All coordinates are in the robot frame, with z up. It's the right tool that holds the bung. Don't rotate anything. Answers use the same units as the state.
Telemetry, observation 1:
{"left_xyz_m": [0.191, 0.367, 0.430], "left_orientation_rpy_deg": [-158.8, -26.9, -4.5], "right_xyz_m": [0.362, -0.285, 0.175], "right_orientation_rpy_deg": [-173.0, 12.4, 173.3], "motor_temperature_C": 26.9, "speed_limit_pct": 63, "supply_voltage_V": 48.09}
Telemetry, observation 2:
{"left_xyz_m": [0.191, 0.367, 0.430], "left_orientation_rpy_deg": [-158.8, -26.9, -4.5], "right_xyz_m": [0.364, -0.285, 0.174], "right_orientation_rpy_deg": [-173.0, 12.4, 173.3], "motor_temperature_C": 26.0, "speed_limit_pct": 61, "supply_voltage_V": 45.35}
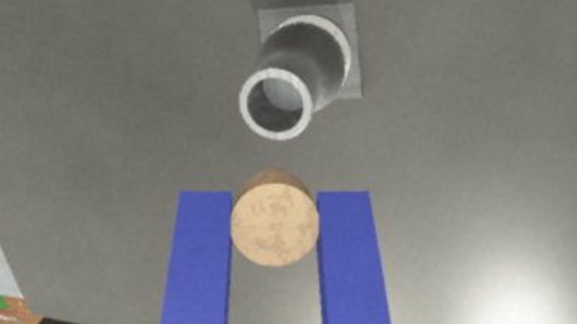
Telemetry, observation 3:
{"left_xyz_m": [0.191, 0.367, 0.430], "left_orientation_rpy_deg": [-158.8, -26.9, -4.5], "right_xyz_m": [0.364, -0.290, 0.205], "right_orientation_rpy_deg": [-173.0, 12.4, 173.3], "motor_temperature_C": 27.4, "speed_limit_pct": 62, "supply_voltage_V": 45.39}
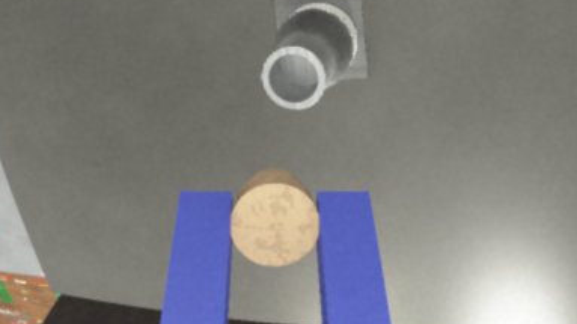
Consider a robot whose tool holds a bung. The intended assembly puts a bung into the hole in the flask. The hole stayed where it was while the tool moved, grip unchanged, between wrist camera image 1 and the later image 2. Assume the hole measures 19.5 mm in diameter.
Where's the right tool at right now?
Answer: [0.364, -0.290, 0.205]
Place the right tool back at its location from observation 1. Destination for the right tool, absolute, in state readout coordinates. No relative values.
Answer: [0.362, -0.285, 0.175]
